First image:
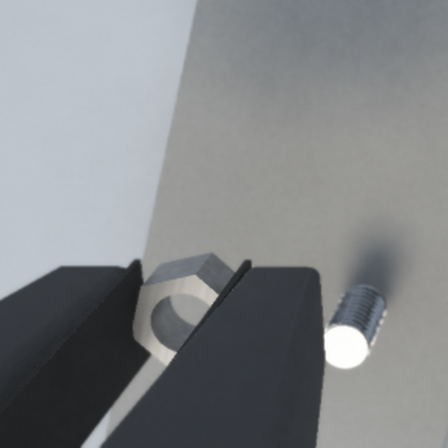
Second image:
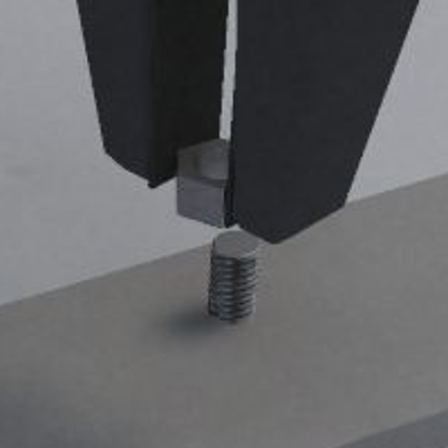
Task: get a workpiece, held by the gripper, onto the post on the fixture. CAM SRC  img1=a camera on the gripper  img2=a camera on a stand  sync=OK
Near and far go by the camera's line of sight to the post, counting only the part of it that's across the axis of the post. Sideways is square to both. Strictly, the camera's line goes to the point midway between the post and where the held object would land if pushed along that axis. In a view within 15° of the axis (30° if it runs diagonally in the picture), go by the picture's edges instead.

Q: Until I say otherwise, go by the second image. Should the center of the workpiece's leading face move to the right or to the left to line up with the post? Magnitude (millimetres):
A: Right, 2.2 mm
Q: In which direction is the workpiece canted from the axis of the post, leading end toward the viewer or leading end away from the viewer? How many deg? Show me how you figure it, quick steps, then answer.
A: If it were straight, the workpiece would be seen about 58° from end-on
It's seen about 59° from end-on
Its back end leans 59 - 58 = 1° away from the viewer, so its leading end points toward the viewer
So: Toward, 1°
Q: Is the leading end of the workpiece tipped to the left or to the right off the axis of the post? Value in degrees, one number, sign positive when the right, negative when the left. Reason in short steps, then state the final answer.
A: Leading end at (219, 203)
10 mm back along its center line: (225, 123)
If it were straight, that would be at (225, 124)
The difference has a component of 0.1 px to the left
At about 9.42 px/mm, that's 0.1 / 9.42 = 0.0 mm
Its back end leans asin(0.0 / 10) = 0° that way
So: 0
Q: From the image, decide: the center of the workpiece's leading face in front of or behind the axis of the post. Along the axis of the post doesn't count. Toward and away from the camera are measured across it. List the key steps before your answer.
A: The second image: leading end at (219, 203), post at (236, 242)
The first image: leading end at (202, 298), post at (344, 347)
Let g be the gap along the axis, d the offset away from the second image's camera, and s the offset to the right in the second image
s ≈ -2.2 mm
In the second image it looks 4.1 mm out along the axis: 0.84 g + 0.54 d = 4.1
In the first image it looks -15.1 mm across the axis (right is positive): 0.91 d - 0.42 s = -15.1
Solving: g = 16.2 mm, d = -17.6 mm
So: In front
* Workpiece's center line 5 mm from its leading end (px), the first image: (184, 323)
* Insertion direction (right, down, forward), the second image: [0.03, 0.80, 0.61]
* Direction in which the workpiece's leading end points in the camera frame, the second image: [0.03, 0.80, 0.60]
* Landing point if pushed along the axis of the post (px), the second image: (211, 325)
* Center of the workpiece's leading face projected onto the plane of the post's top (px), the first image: (253, 229)
